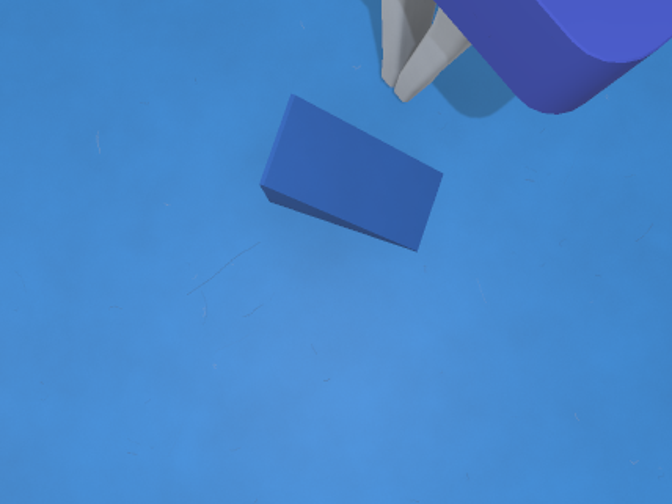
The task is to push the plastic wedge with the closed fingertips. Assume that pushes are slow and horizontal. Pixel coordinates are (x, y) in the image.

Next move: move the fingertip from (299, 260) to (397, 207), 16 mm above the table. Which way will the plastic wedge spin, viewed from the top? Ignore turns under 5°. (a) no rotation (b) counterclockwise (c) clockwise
b

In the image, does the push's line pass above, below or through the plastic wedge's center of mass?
Below it

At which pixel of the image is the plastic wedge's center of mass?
(334, 174)

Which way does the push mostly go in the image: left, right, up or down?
right
